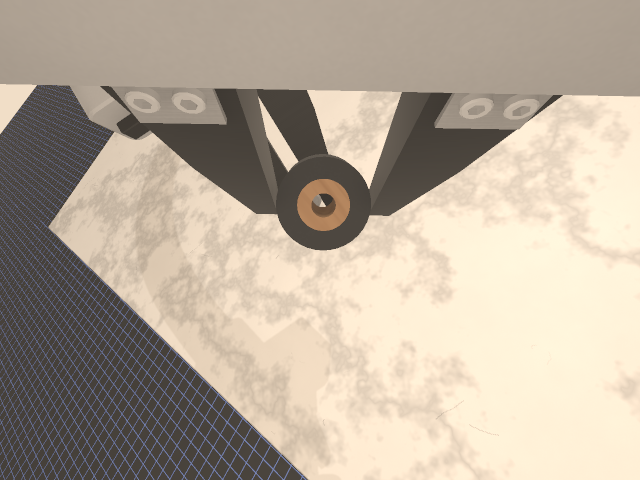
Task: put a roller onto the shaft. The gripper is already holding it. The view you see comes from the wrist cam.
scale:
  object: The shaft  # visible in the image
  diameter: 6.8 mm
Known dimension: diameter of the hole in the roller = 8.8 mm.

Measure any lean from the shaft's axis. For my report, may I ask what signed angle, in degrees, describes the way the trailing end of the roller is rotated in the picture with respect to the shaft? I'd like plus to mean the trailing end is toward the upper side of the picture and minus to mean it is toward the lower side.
-6°
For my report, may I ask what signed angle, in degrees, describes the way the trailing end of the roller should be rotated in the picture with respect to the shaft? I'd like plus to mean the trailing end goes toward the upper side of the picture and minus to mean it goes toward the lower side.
+6°
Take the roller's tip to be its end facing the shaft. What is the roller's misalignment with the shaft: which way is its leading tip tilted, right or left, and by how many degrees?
Right, 2 degrees
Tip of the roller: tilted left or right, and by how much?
Right by 2°
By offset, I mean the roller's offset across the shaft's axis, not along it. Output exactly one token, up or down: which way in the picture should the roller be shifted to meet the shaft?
down
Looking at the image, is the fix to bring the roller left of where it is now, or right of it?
The fix is to bring it left.
